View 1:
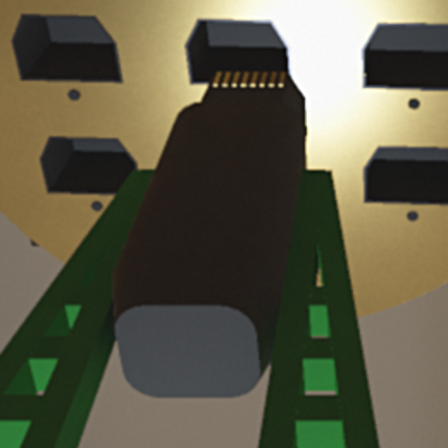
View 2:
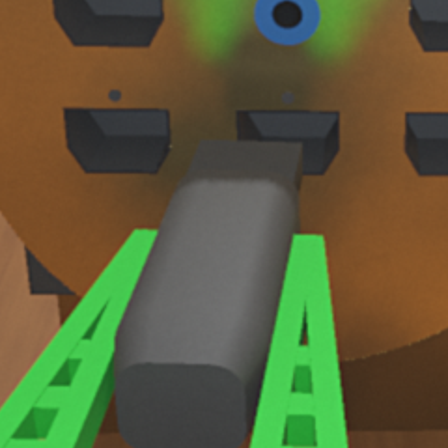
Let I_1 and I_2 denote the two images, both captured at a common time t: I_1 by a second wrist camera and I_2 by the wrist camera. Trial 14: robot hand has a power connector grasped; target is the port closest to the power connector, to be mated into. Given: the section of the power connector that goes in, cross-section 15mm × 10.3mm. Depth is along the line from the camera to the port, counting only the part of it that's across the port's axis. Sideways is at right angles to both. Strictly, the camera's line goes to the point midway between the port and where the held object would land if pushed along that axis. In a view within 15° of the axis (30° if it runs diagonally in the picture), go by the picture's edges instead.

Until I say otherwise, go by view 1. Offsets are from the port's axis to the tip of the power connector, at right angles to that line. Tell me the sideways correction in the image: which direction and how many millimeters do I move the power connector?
Left, 4.8 mm
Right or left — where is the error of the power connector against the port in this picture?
Right
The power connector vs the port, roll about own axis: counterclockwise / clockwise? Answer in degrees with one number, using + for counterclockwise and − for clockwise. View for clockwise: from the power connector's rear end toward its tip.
0
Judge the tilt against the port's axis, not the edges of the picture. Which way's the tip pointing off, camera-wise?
Away from the camera.
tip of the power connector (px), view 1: (254, 102)
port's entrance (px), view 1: (238, 53)
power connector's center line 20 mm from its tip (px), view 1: (233, 184)
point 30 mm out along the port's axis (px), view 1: (191, 168)
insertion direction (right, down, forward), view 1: [0.05, -0.50, 0.87]
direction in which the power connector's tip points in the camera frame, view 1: [0.00, -0.48, 0.88]
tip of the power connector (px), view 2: (252, 170)
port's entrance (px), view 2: (288, 143)
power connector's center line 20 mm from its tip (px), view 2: (228, 250)
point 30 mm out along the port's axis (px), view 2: (271, 251)
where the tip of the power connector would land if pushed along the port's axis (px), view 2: (260, 133)
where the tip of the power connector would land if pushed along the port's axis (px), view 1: (268, 62)
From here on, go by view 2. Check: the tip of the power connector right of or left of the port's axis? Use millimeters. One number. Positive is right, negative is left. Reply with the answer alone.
-4.7
